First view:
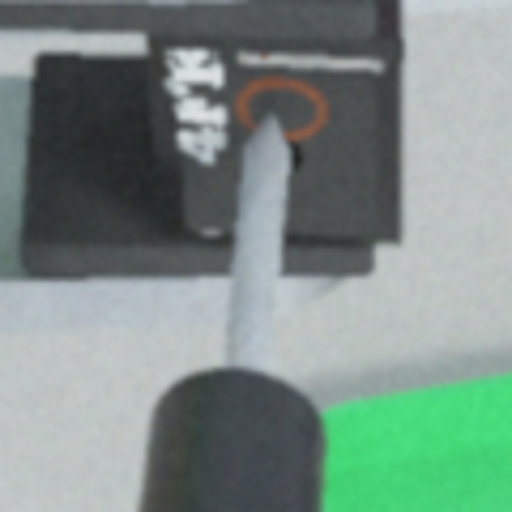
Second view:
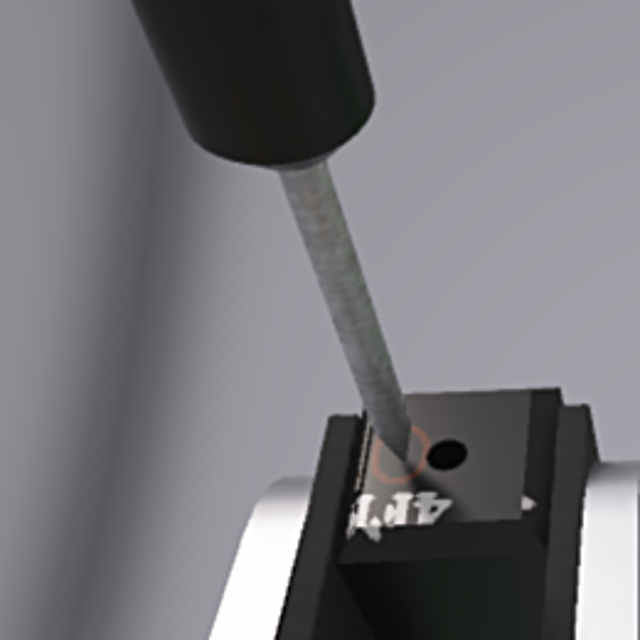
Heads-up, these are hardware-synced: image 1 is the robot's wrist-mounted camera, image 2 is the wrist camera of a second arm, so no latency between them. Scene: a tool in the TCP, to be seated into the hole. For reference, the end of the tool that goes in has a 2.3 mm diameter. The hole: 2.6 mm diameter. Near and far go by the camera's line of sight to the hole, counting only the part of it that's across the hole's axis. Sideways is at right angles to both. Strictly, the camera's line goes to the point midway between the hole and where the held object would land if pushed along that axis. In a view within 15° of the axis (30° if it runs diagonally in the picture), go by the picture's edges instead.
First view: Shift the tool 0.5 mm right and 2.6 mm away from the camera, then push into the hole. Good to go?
Not yet. Swing the tool's back end 2° right and 3° toward the camera, pivoting on its leading end. Then make that move, and guide it straight in.
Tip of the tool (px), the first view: [270, 116]
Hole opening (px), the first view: [279, 157]
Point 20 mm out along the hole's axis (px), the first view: [274, 377]
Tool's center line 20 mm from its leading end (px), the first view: [247, 352]
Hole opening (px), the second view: [446, 455]
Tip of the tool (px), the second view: [404, 459]
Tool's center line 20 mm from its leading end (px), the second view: [317, 209]
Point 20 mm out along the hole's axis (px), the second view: [352, 193]
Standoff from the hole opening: 0.2 mm
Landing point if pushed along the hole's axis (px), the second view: [404, 461]
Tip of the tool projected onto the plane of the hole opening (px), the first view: [270, 114]
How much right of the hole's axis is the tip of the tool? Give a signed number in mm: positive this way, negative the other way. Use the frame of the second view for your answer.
-2.5
